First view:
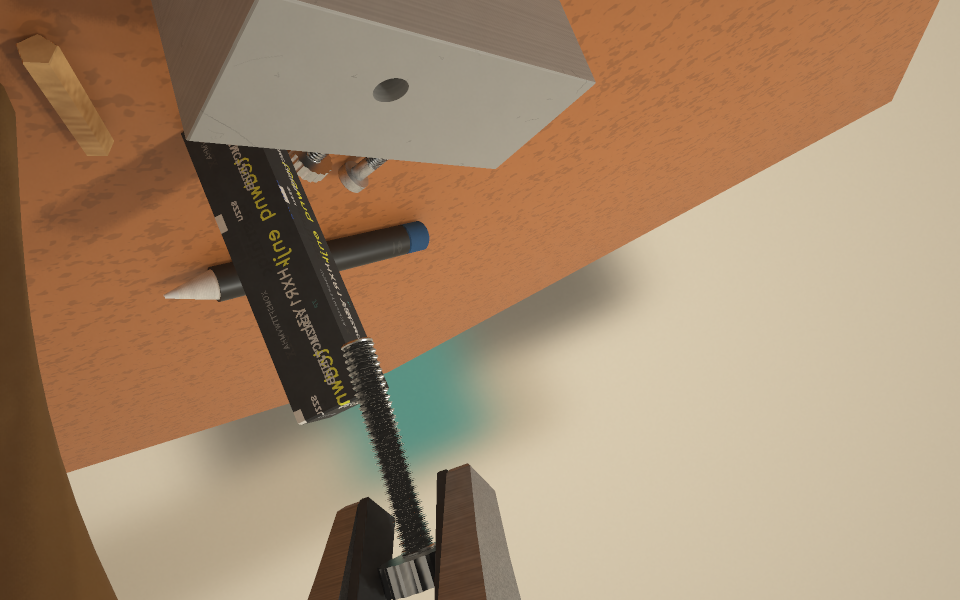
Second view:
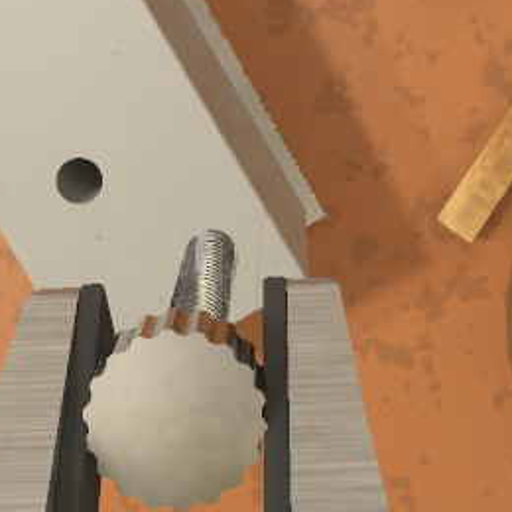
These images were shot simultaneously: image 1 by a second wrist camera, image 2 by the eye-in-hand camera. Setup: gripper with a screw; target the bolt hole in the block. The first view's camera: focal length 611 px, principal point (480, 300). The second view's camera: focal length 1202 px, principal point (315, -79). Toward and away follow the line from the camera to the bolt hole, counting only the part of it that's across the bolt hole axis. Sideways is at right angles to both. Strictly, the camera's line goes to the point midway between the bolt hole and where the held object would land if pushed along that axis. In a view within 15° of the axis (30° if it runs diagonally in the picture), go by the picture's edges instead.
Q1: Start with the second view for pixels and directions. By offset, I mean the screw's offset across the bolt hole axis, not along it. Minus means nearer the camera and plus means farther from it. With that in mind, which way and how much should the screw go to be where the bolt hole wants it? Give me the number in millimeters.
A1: +11.1 mm

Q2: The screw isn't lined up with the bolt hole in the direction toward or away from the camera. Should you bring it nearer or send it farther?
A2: Farther

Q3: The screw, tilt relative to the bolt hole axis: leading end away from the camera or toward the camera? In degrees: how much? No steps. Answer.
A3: 0°

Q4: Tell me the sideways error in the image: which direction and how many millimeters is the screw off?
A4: Right, 19.2 mm

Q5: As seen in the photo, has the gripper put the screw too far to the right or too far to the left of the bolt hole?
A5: It has put it too far to the right.
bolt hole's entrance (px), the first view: (390, 90)
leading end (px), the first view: (356, 342)
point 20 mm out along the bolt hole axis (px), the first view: (424, 185)
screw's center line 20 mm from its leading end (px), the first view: (389, 451)
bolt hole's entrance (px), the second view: (79, 180)
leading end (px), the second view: (211, 254)
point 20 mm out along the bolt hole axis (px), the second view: (51, 219)
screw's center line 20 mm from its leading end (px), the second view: (197, 318)
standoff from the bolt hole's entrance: 40.8 mm
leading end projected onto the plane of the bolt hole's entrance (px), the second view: (230, 168)
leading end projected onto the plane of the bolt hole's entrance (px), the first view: (298, 147)
